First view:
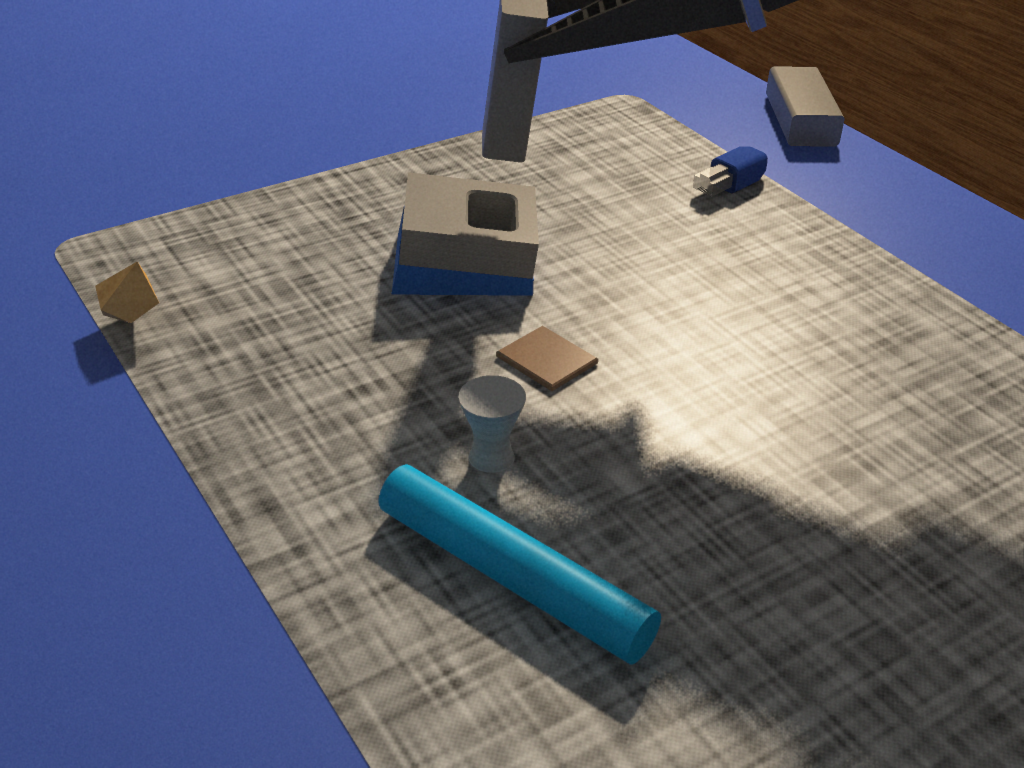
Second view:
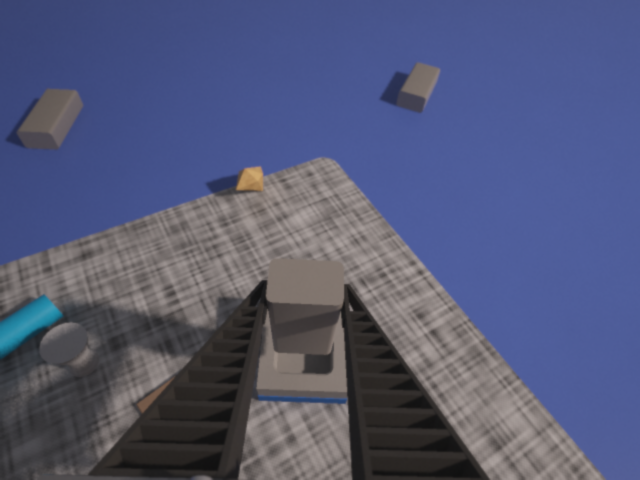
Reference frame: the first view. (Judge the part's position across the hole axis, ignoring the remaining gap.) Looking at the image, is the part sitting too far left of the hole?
No

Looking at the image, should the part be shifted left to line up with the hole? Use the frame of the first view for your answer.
Yes

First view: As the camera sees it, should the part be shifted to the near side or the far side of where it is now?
the far side

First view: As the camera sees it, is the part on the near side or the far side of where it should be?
the near side
